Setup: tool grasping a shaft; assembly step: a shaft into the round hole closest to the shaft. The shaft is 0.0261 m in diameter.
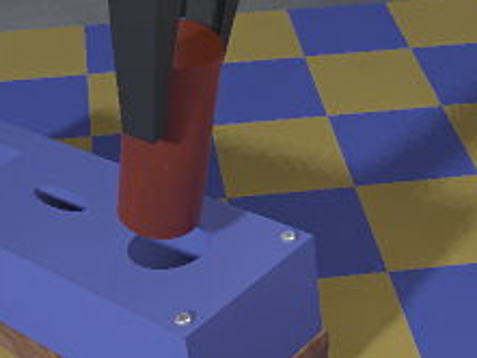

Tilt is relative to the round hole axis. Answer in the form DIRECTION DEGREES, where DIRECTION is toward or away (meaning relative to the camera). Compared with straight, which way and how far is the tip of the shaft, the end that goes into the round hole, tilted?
away 9
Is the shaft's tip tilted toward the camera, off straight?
No.
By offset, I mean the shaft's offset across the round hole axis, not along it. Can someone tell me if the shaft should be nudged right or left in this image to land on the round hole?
It should be nudged right.
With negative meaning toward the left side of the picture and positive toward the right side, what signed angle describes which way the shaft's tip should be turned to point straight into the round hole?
+13°
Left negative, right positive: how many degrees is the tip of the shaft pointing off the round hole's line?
-13°
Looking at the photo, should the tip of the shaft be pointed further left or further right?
It should be pointed further right.
